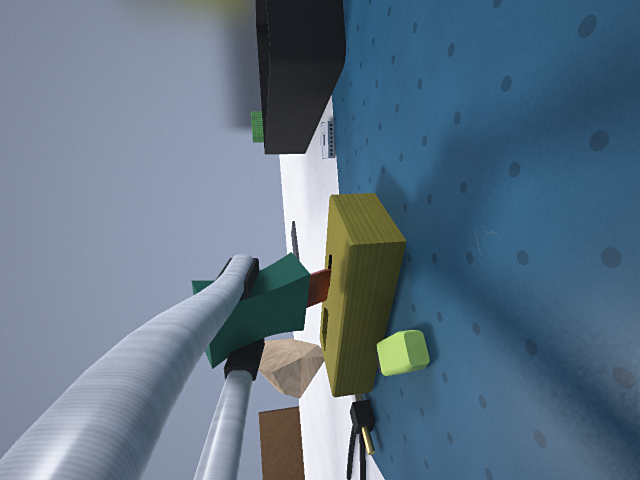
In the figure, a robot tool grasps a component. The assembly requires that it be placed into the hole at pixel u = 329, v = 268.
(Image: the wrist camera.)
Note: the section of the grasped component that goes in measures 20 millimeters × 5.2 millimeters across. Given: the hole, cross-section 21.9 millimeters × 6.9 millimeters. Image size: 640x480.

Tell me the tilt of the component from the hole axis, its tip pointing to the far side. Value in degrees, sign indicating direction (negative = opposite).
18.6
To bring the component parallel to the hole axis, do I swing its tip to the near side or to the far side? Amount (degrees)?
Near side, 18.6°
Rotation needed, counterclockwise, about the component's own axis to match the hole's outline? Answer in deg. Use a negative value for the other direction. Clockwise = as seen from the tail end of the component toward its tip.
1.4
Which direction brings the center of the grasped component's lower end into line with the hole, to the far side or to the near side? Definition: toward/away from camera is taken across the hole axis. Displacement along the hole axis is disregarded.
Far side
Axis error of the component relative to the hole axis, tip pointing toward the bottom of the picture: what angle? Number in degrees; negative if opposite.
-12.4
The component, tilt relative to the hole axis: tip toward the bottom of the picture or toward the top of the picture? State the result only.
Up
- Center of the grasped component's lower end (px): (326, 282)
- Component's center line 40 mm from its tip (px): (247, 310)
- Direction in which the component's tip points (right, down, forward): [0.84, -0.24, 0.49]
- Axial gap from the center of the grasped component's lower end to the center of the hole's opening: 0.007 m
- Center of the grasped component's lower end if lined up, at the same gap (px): (317, 269)
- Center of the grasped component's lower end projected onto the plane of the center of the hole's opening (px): (339, 280)
